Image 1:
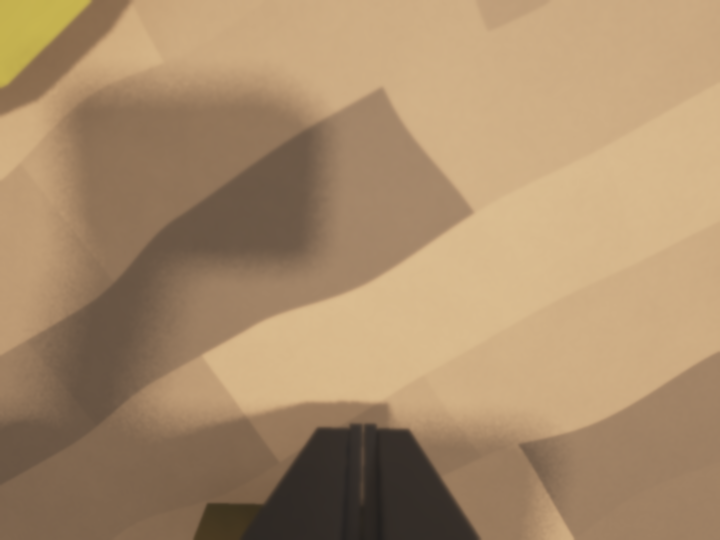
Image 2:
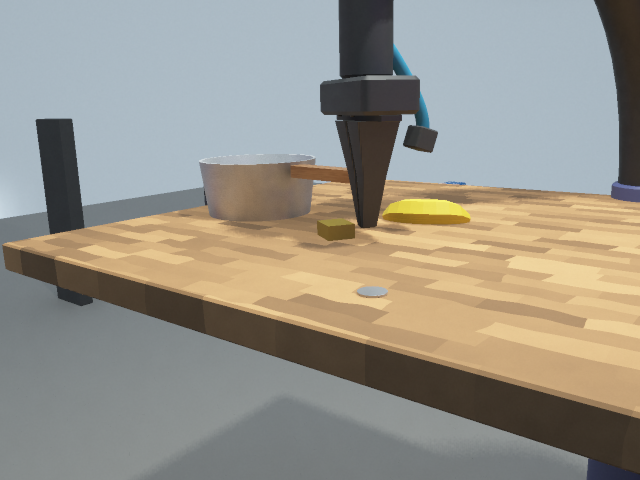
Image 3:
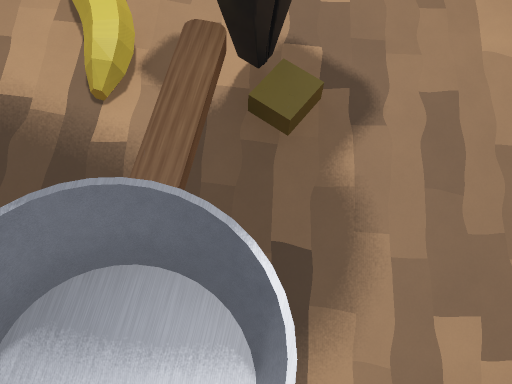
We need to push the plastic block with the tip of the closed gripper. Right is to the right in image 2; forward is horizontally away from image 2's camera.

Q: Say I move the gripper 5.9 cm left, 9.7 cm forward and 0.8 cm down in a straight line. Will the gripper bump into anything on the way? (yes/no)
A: yes
